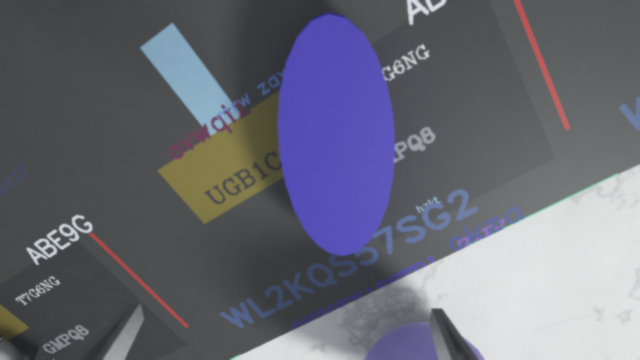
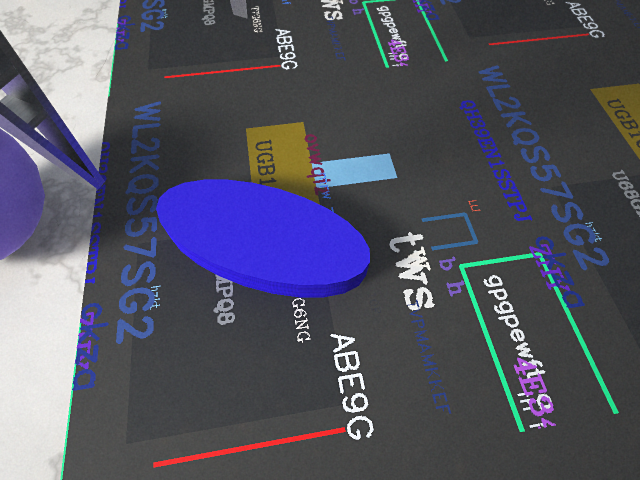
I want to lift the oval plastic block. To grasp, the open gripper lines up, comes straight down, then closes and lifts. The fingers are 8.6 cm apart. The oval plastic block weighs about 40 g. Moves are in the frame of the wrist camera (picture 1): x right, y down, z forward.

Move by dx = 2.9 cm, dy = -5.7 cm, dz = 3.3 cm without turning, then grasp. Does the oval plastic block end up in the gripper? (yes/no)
yes

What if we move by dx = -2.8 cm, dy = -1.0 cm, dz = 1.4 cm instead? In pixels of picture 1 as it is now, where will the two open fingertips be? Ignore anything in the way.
[77, 267] and [335, 271]

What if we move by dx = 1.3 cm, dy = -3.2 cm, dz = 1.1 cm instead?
[197, 200] and [460, 204]

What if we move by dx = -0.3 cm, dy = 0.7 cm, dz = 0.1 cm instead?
[133, 333] and [420, 338]

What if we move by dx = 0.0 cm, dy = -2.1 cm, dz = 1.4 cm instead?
[160, 234] and [418, 238]

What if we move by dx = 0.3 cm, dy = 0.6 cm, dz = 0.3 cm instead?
[156, 328] and [438, 332]

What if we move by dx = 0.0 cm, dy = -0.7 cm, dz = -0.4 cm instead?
[136, 289] and [433, 294]
